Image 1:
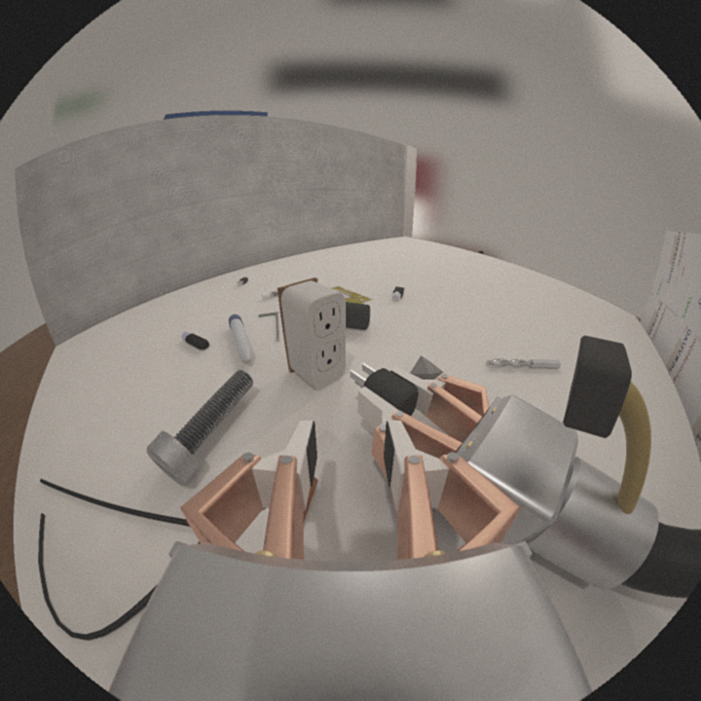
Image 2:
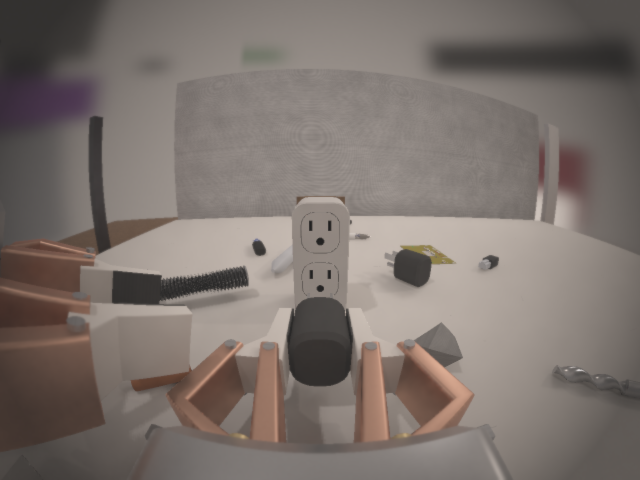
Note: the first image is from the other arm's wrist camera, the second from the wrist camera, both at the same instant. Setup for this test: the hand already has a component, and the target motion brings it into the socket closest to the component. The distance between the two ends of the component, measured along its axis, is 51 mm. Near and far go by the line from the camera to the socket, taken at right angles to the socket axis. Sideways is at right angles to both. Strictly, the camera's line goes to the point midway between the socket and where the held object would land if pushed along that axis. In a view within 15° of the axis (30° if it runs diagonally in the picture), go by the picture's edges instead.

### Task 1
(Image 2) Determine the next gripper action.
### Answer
It's lined up and straight, so push it straight in.

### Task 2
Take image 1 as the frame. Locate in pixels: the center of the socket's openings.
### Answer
(329, 356)

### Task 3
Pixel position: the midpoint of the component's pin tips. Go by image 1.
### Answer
(356, 374)

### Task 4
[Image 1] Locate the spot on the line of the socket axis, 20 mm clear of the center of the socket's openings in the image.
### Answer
(344, 366)

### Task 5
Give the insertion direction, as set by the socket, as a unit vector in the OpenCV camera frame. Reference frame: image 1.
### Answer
[-0.67, -0.41, 0.61]

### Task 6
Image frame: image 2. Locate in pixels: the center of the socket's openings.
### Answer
(320, 281)

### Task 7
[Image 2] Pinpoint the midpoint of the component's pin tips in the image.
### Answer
(320, 305)

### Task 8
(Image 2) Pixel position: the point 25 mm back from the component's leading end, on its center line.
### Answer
(320, 329)

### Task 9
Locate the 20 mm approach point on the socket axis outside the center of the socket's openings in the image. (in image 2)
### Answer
(320, 293)

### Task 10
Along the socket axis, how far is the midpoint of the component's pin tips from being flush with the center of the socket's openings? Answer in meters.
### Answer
0.035 m

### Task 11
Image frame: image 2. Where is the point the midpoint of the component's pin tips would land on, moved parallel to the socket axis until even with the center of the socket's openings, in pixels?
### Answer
(319, 281)

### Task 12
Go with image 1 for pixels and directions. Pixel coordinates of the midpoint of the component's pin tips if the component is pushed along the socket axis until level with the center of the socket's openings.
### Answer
(328, 356)

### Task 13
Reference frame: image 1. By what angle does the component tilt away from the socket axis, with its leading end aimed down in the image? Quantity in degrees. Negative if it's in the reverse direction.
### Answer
0
